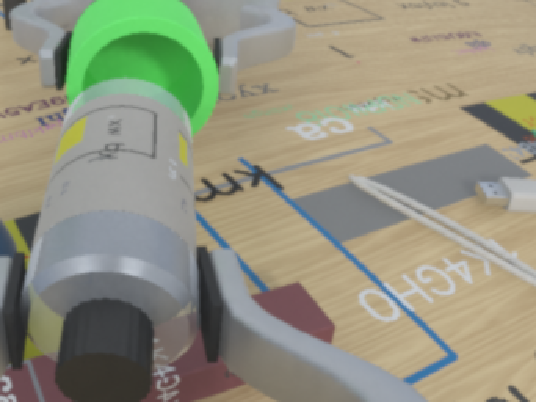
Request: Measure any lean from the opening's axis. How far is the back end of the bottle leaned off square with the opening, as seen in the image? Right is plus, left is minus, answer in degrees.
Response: -6°

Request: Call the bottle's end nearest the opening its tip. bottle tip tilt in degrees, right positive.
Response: 6

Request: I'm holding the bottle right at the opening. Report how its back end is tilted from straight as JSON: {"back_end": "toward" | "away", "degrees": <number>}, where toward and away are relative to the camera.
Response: {"back_end": "away", "degrees": 3}

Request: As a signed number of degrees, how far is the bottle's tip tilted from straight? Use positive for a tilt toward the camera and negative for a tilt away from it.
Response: +3°

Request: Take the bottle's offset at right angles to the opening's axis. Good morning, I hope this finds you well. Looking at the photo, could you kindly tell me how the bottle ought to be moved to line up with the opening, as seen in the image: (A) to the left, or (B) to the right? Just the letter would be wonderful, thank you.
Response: B

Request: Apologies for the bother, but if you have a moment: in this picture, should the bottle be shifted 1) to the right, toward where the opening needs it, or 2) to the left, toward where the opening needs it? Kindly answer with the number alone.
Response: 1

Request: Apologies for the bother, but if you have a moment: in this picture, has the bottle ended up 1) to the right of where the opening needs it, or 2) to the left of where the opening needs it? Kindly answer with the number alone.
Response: 2
